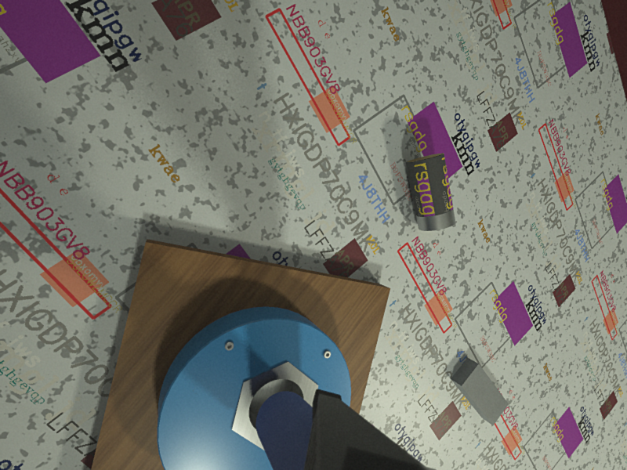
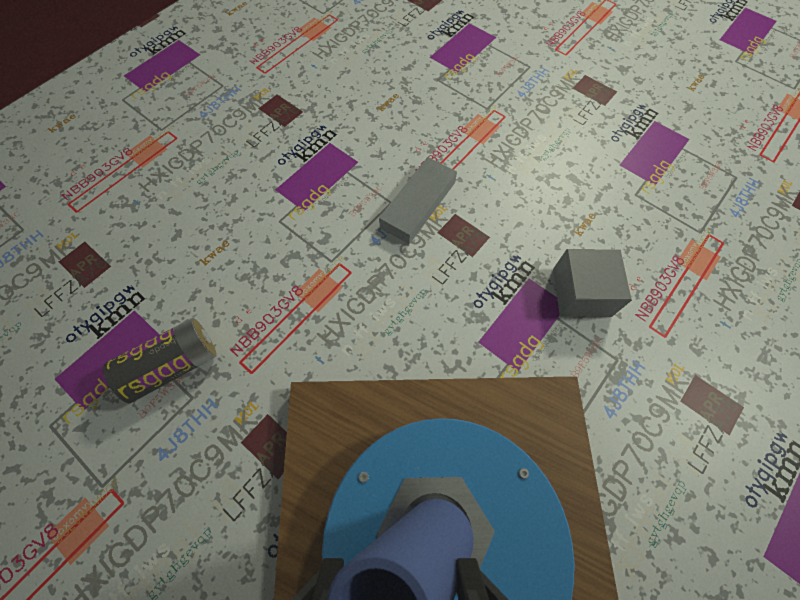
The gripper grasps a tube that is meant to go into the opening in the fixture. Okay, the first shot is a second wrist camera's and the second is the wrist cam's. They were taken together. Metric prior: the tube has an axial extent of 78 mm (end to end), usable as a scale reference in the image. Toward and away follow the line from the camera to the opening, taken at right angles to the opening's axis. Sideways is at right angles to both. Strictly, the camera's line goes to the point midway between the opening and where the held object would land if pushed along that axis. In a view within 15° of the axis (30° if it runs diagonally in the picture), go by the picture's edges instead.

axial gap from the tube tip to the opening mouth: 13.1 mm
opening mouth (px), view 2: (435,532)
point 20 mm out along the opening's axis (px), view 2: (439,537)
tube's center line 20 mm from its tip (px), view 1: (293,433)
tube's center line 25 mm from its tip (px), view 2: (425,555)
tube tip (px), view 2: (438,537)
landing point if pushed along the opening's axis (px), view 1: (276,406)
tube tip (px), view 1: (283,420)
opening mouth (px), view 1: (277,406)
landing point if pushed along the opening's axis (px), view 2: (435,534)
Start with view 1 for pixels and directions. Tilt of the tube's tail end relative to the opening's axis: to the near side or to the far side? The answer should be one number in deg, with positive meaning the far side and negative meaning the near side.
-18
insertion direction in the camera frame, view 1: [-0.39, -0.11, 0.92]
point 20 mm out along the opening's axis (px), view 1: (288,429)
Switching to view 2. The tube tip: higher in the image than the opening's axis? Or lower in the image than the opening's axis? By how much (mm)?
0.6 mm lower
